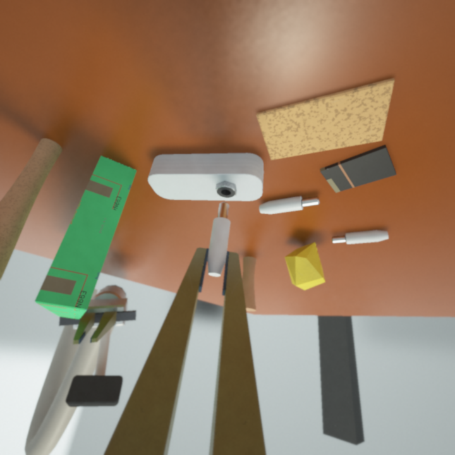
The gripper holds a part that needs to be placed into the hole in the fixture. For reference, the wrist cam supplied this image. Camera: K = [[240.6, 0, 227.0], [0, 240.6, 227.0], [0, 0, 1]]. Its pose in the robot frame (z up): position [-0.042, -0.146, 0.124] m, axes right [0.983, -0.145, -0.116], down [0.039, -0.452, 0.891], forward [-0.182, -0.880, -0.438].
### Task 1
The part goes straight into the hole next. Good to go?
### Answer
Yes. It's lined up and straight, so push it straight in.

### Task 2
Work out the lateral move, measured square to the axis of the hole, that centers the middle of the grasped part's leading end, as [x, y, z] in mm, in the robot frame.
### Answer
[0.0, 0.1, 0.0]

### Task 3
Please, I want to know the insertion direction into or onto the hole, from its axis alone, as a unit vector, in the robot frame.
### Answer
[0.00, 0.00, -1.00]

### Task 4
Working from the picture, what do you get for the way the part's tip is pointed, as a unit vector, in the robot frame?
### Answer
[0.00, 0.00, -1.00]

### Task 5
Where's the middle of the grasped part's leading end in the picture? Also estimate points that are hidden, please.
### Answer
(224, 203)

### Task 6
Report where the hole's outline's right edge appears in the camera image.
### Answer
(231, 193)

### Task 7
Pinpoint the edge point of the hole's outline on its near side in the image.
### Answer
(226, 189)

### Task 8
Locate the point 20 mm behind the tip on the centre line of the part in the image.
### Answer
(219, 236)

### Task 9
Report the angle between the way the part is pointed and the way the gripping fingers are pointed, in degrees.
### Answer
26 degrees

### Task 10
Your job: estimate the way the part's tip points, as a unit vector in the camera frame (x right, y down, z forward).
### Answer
[0.11, -0.89, 0.44]

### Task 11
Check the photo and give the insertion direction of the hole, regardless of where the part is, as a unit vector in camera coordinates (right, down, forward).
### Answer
[0.12, -0.89, 0.44]

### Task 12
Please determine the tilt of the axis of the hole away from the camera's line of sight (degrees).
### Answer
56 degrees

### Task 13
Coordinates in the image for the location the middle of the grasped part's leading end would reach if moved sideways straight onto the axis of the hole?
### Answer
(224, 203)

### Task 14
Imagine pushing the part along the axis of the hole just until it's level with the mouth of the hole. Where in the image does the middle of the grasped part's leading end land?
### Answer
(226, 192)

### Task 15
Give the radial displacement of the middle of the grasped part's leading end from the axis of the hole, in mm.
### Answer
0.1 mm
